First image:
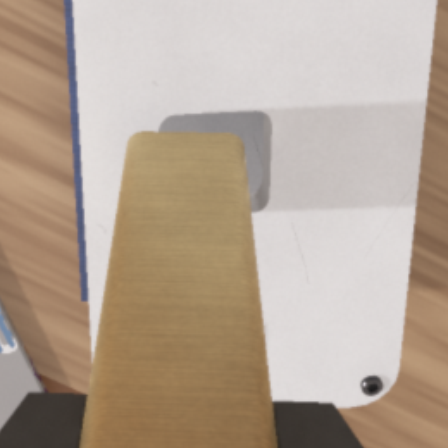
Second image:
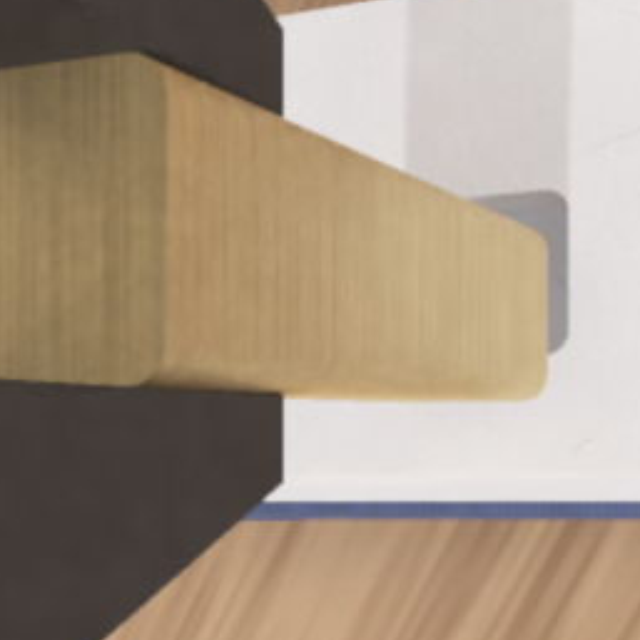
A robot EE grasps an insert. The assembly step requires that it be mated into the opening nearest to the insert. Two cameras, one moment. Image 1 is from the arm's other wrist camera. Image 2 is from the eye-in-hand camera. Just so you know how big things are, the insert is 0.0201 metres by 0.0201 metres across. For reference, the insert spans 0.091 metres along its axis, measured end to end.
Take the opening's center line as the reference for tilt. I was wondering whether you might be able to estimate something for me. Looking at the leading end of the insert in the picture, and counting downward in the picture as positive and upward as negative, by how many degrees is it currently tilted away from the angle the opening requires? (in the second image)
-7°

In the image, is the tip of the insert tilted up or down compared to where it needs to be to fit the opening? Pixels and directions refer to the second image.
up

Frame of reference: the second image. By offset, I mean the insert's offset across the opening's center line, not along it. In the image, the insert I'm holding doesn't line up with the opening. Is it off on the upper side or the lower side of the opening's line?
lower

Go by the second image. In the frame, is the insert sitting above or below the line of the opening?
Below

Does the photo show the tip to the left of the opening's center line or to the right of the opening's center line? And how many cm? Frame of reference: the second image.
left, 0.1 cm

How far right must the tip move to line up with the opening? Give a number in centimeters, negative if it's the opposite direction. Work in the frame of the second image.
0.1
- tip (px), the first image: (184, 185)
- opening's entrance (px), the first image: (215, 165)
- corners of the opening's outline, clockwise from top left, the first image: (158, 115), (272, 109), (269, 212), (160, 217)
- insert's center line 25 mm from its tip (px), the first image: (182, 256)
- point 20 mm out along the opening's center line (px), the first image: (231, 214)
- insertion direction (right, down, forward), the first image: [-0.05, -0.43, 0.90]
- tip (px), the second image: (460, 316)
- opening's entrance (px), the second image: (485, 276)
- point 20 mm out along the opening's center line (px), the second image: (433, 239)
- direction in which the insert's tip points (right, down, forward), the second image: [0.48, 0.00, 0.88]
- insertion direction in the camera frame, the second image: [0.48, 0.12, 0.87]
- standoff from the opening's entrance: 0.9 cm
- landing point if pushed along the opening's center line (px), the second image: (482, 329)
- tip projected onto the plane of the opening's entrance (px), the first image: (179, 165)

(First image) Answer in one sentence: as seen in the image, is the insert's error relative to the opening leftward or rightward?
Its error is leftward.

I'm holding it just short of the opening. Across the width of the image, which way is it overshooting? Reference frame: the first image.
To the left.
